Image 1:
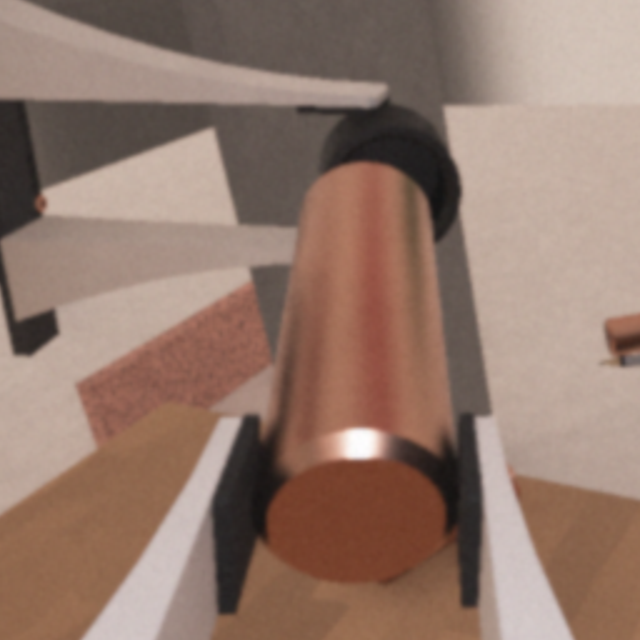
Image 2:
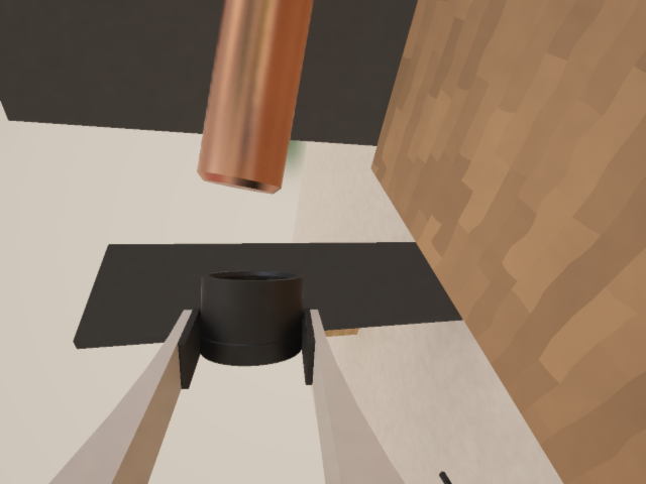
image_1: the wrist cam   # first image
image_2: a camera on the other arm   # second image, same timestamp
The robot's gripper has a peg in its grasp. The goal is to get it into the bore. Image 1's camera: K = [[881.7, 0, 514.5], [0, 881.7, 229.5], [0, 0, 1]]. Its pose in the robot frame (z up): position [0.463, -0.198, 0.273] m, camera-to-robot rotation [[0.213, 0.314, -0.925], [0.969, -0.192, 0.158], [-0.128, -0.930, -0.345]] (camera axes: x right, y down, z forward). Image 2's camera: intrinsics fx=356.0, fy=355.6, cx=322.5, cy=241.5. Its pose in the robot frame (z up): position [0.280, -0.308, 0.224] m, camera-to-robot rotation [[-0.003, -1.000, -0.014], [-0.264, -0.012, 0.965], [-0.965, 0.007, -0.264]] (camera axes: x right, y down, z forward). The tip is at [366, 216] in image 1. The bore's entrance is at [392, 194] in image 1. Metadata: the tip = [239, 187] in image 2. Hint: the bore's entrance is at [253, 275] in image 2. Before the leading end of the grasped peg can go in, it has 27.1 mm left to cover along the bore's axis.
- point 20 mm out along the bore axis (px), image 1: [401, 223]
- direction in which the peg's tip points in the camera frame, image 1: [-0.13, -0.48, 0.87]
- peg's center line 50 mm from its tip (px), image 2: [266, 17]
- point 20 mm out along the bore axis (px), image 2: [255, 213]
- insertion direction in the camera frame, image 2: [-0.02, 1.00, 0.01]
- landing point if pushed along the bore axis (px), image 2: [237, 277]
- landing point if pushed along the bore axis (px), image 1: [358, 177]
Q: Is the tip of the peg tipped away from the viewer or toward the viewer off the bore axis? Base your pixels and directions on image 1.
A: toward
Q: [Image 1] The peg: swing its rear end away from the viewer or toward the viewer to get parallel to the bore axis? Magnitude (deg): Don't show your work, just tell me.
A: toward, 7 degrees
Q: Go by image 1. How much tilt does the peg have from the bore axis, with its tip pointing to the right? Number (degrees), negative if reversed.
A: 6
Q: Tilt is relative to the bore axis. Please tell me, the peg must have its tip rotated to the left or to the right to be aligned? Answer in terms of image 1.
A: To the left.
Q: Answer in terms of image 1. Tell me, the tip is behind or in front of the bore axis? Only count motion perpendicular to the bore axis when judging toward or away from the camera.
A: in front
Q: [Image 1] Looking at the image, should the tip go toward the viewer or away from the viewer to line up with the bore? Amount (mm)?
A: away, 6 mm
